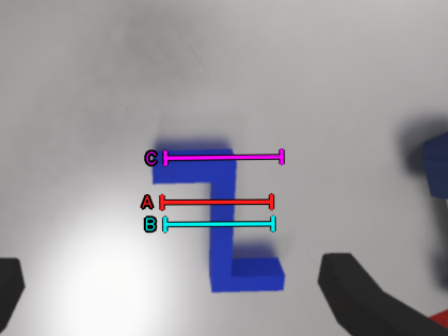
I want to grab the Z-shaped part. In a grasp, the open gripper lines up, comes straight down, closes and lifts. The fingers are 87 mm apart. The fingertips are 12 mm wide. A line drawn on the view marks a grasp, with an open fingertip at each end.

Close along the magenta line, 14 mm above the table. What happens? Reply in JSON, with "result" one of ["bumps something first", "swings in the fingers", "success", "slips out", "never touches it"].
{"result": "bumps something first"}
